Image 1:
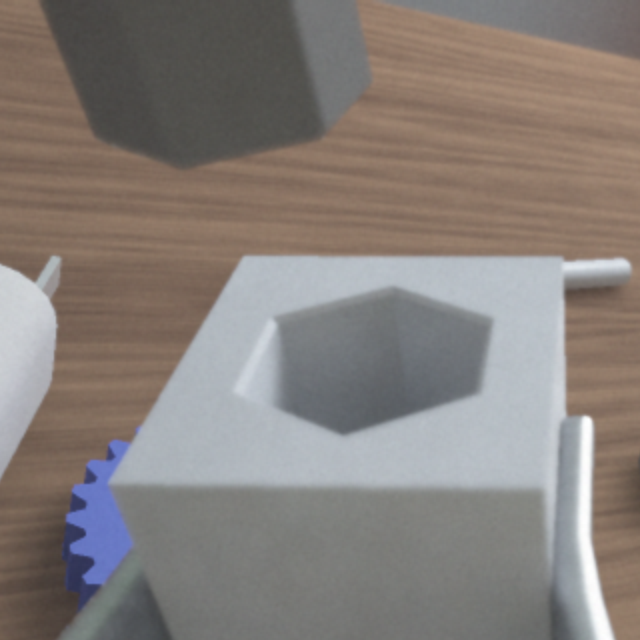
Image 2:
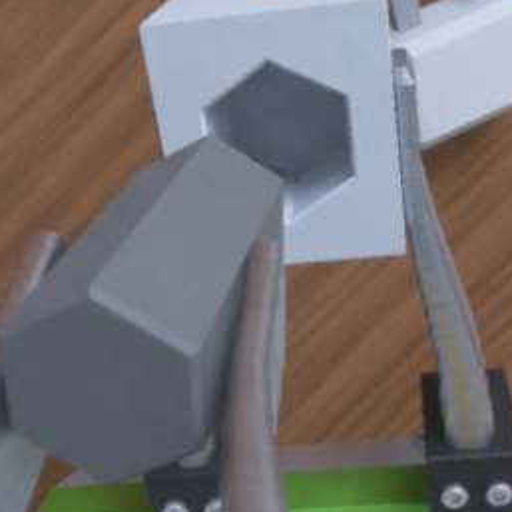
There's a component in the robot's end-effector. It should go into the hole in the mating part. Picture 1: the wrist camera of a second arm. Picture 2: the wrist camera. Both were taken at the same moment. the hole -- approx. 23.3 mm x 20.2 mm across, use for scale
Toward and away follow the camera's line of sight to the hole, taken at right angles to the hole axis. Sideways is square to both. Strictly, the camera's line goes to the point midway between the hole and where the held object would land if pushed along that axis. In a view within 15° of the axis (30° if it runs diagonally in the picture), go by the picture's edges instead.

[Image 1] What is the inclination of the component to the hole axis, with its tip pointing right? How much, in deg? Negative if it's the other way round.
+4
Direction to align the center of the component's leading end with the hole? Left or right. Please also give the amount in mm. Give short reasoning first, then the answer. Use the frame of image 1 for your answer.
Tip at (240, 117), hole at (370, 353)
Gap along the axis ≈ 21.6 mm
Pushed straight in, it lands at (296, 360)
Its miss has a component of 73.3 px left
Scale that way ≈ 11.39 px/mm
Offset = 73.3 / 11.39 = 6.4 mm
Final answer: right, 6.4 mm
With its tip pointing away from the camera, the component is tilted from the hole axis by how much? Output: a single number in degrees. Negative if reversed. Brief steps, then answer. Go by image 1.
If it were straight, the component would be seen about 71° from end-on
It's seen about 73° from end-on
Its tail end leans 73 - 71 = 2° farther from the camera, so its tip points closer to the camera
Final answer: -2
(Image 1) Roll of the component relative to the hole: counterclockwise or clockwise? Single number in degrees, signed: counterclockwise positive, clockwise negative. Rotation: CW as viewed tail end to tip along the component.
-8
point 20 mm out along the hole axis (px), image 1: (332, 132)
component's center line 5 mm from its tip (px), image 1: (219, 47)
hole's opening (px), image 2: (278, 145)
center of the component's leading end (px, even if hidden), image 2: (214, 212)
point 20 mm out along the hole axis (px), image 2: (264, 193)
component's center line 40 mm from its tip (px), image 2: (111, 375)
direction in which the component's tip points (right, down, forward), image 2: [0.14, -0.47, 0.87]
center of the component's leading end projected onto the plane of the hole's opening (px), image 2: (236, 158)
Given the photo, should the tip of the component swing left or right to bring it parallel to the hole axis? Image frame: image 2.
left
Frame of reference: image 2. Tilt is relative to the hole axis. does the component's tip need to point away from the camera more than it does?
yes
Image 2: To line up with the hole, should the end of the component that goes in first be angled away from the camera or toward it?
away
